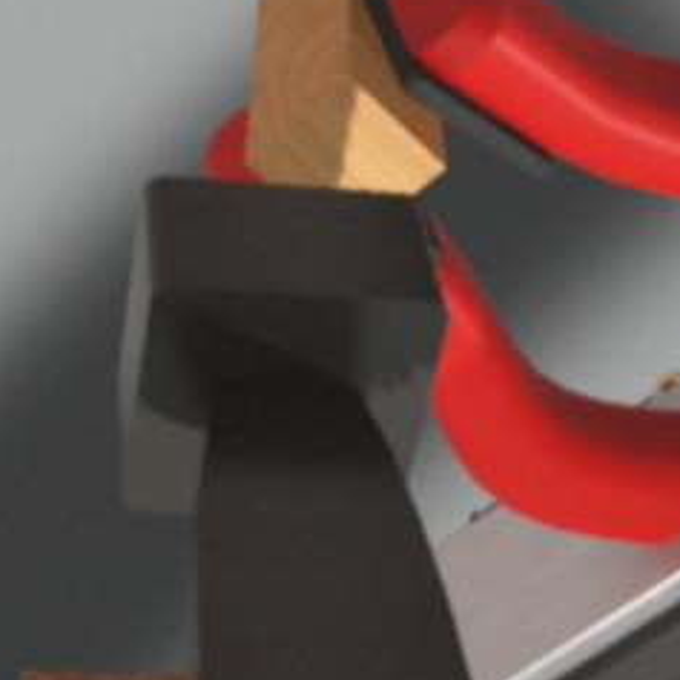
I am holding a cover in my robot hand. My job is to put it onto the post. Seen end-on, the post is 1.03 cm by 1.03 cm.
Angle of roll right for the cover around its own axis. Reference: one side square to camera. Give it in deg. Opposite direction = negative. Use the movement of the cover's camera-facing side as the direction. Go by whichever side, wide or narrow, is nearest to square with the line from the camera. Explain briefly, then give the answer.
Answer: Across its leading end, its midline runs from (129, 284) to (397, 300)
Square to the camera, that would run from (130, 311) to (399, 273)
So it's rolled about 15° right
So: +15
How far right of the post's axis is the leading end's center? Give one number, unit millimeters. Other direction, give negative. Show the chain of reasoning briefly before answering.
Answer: Leading end at (265, 292), post at (345, 165)
Gap along the axis ≈ 17.7 mm
Pushed straight on, it lands at (273, 151)
Its miss has a component of 72.5 px left
Scale that way ≈ 13.75 px/mm
Offset = 72.5 / 13.75 = 5.3 mm
So: -5.3
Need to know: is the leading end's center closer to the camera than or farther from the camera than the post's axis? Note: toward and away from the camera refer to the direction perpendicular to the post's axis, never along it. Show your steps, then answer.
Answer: Leading end at (265, 292), post at (345, 165)
Gap along the axis ≈ 17.7 mm
Pushed straight on, it lands at (273, 151)
Its miss has a component of 12.1 px closer to the camera
Scale that way ≈ 11.79 px/mm
Offset = 12.1 / 11.79 = 1.0 mm
So: closer
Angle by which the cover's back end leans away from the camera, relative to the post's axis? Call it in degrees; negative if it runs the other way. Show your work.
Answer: If it were straight, the cover would be seen about 35° from end-on
It's seen about 39° from end-on
Its back end leans 39 - 35 = 4° farther from the camera, so its leading end points closer to the camera
So: +4
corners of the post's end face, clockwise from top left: (245, 163), (349, 77), (445, 168), (342, 248)
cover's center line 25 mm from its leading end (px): (306, 581)
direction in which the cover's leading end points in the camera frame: [-0.13, -0.59, 0.80]
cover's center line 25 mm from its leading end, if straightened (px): (250, 564)
